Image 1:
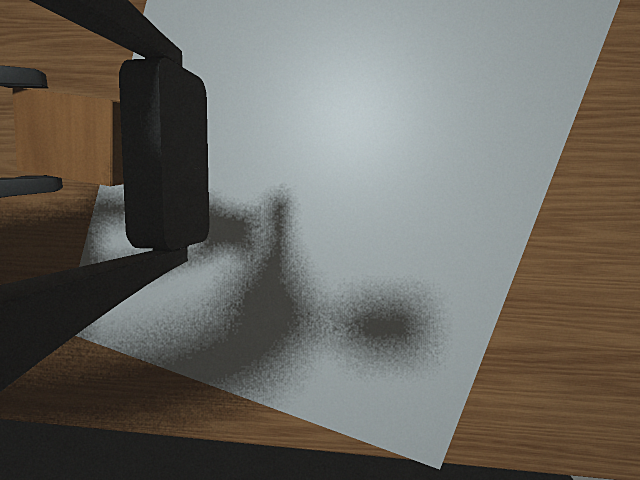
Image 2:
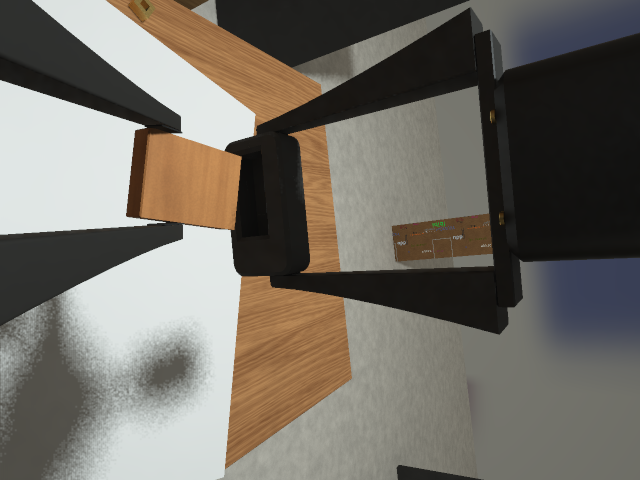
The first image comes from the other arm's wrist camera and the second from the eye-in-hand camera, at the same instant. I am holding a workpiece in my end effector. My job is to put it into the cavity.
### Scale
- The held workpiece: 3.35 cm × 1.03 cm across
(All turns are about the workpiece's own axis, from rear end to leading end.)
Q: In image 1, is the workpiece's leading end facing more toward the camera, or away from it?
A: Toward

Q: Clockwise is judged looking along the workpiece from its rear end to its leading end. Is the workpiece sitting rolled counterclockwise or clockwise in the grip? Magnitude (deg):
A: 0°
